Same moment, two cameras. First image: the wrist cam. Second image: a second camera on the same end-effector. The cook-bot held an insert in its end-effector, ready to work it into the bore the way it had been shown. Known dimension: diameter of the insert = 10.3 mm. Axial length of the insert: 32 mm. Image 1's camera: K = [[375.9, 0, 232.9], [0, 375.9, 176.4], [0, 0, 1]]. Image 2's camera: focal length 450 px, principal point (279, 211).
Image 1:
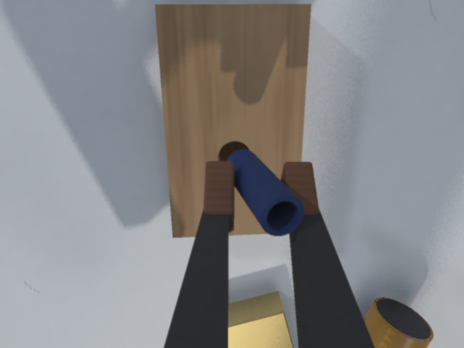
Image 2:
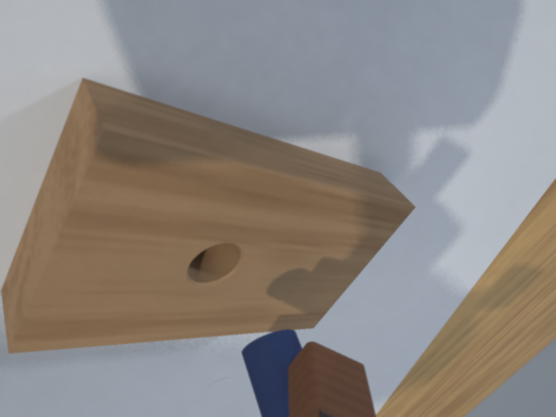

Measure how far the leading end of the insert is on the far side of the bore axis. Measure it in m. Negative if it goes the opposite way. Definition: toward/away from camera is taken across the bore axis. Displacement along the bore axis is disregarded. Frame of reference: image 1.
-0.003
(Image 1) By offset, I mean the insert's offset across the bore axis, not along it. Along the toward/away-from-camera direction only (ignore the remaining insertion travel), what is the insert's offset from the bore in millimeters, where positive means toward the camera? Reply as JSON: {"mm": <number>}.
{"mm": 3}
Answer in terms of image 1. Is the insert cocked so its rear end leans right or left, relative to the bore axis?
Right
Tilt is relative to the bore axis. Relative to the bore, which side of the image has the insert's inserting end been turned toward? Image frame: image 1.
Left
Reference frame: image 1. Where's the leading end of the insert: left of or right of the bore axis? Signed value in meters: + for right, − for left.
+0.001
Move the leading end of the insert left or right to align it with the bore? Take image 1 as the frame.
Left
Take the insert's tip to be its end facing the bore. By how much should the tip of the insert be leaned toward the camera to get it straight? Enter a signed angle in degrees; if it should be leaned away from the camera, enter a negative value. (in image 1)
-4°
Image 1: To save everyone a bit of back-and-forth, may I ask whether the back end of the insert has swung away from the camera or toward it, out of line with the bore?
Away
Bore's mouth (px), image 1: (234, 157)
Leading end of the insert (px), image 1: (241, 165)
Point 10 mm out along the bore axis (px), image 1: (237, 167)
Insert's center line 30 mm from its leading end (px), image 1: (279, 212)
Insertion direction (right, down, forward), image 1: [-0.07, -0.36, 0.93]
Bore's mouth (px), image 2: (215, 265)
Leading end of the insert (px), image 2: (269, 343)
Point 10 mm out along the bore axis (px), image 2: (236, 304)
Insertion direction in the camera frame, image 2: [-0.46, -0.65, 0.60]
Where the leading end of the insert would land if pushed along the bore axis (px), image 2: (228, 268)
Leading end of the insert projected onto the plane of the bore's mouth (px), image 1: (236, 147)
